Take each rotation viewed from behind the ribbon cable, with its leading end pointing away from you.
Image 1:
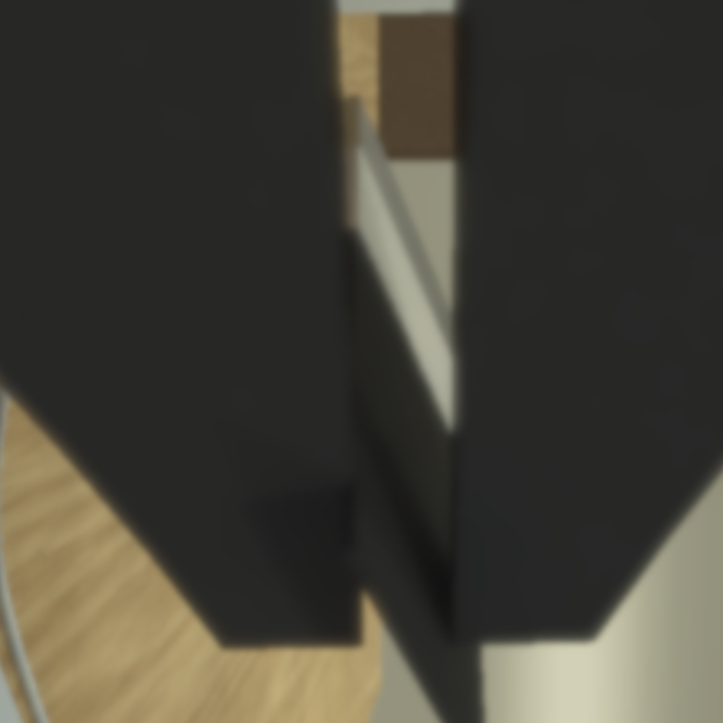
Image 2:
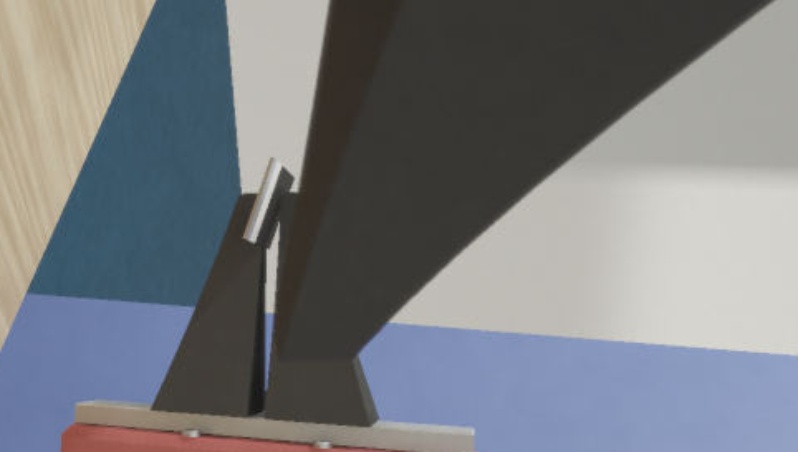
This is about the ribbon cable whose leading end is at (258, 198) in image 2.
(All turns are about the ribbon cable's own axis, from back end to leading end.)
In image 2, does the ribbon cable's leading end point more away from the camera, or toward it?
Toward
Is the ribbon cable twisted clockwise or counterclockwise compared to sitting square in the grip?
Counterclockwise
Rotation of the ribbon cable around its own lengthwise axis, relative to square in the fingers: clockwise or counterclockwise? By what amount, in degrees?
Counterclockwise, 17 deg
